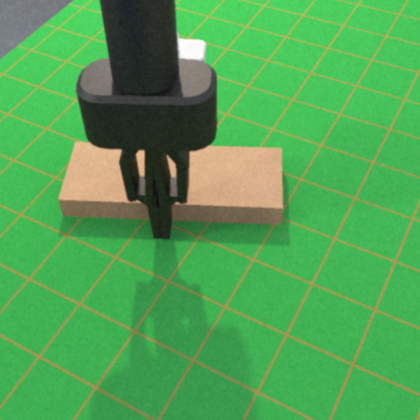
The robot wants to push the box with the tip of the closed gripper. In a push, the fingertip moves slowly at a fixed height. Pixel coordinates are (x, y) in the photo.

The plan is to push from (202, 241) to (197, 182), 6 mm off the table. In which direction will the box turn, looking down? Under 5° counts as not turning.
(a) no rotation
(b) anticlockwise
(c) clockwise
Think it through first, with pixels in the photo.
In the photo, it goes mostly up.
The center of mass is at (173, 181). Projected to the push's height, it's at (174, 185).
The push's line passes right of the center of mass.
Pushing up, right of the center of mass, turns it counterclockwise.
Answer: b
